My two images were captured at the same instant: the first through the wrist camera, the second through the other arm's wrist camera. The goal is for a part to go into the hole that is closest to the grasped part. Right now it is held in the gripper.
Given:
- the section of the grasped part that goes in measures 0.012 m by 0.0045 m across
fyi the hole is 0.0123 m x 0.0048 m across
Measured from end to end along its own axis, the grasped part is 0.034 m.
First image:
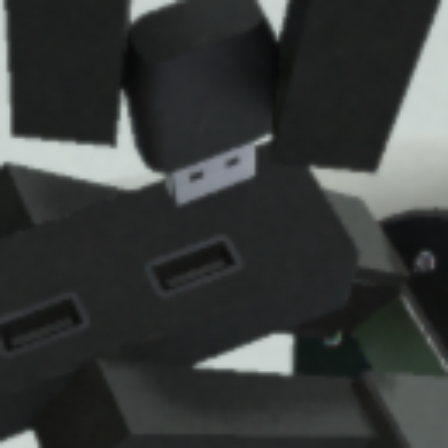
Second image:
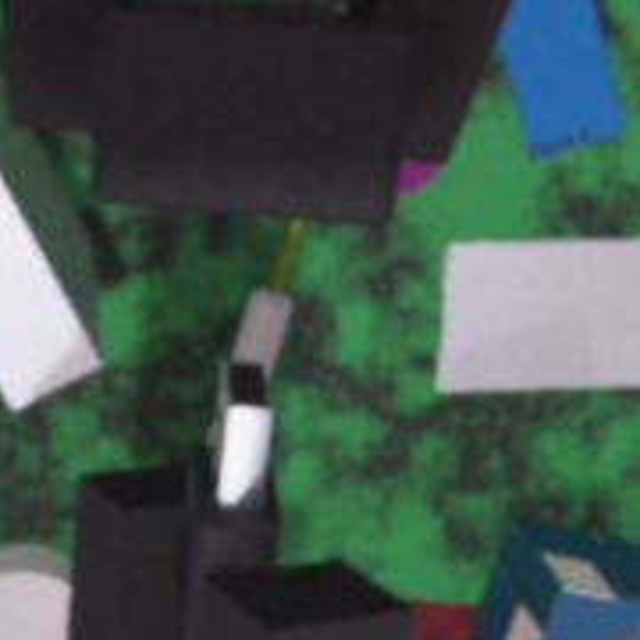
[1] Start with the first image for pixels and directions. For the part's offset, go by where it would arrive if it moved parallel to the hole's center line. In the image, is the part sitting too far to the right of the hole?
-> Yes

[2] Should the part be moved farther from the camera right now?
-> No

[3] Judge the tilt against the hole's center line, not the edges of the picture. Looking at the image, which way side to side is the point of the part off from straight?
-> Right

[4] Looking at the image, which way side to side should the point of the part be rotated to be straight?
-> Left

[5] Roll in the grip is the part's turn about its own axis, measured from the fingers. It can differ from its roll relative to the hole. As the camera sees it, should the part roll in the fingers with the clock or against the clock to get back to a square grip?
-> with the clock

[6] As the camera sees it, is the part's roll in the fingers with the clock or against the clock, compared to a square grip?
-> against the clock

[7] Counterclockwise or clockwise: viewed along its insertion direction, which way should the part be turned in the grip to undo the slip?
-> It should be turned clockwise in the grip.

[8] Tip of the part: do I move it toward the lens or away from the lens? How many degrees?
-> Toward the lens, 3°
